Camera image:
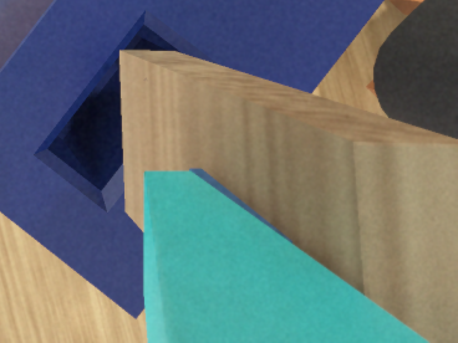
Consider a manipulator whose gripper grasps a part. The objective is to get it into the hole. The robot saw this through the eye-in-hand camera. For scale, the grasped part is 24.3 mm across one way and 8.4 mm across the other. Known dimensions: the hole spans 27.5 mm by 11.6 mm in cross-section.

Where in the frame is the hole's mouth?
(126, 110)
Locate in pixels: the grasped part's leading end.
(149, 130)
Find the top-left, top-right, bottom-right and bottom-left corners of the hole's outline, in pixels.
(148, 25), (204, 68), (105, 196), (49, 153)
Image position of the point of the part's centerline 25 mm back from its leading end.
(226, 182)
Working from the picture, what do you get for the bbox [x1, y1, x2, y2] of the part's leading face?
[118, 50, 181, 213]
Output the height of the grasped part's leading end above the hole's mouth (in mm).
10.1
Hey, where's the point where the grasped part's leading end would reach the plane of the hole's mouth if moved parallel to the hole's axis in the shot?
(126, 110)
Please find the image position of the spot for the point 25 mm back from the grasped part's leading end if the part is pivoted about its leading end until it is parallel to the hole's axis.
(232, 199)
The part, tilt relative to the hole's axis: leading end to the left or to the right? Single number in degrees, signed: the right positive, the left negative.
1.4
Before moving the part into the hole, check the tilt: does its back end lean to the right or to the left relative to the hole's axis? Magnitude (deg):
1.4° left
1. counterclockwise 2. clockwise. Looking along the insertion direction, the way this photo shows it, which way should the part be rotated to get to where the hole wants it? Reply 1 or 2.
2
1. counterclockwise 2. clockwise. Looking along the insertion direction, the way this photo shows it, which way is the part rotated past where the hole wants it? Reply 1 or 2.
1
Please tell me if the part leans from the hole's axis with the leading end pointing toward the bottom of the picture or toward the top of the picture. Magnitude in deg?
4.5° down
